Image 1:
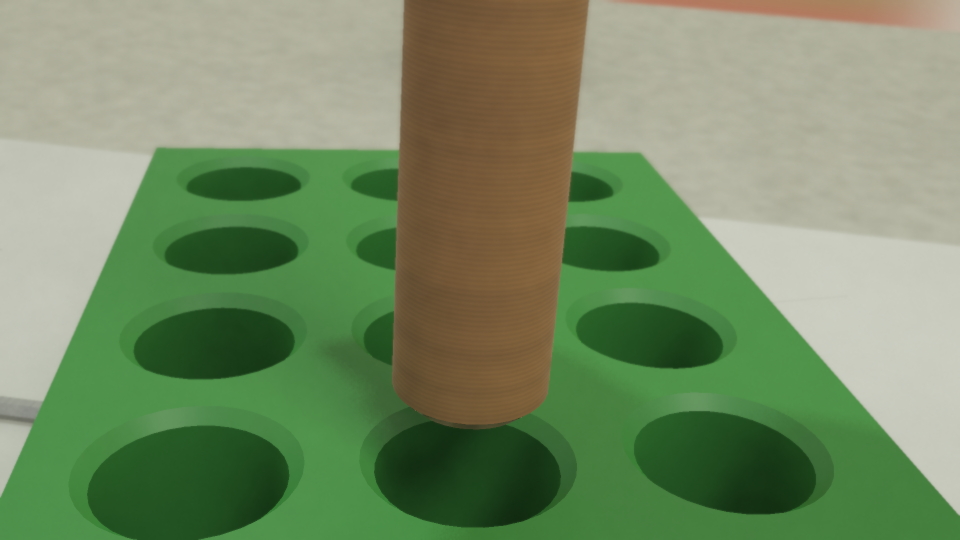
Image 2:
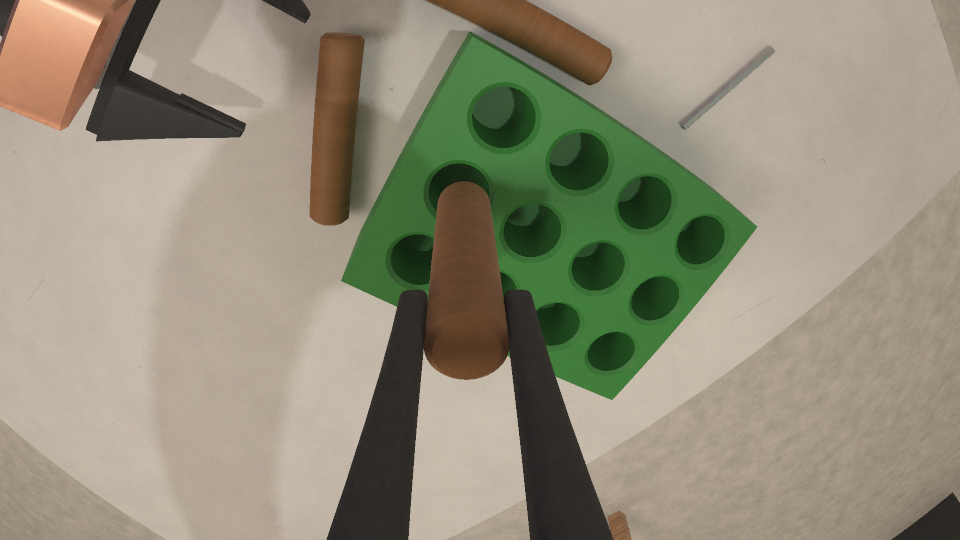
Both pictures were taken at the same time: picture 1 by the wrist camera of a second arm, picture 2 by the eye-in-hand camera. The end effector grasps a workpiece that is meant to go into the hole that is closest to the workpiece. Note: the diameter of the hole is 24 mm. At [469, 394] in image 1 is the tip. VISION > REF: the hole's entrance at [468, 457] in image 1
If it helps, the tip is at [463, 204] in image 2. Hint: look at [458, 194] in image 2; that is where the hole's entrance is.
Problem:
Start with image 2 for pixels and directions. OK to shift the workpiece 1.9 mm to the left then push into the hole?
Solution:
Yes. It's already straight, so go ahead.
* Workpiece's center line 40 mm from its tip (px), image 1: [490, 83]
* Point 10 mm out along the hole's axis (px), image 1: [472, 390]
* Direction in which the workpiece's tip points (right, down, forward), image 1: [-0.06, 0.90, 0.42]
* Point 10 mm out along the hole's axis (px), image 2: [458, 203]
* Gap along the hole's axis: 8.1 mm
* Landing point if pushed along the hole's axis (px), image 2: [463, 196]
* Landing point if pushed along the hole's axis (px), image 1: [466, 447]
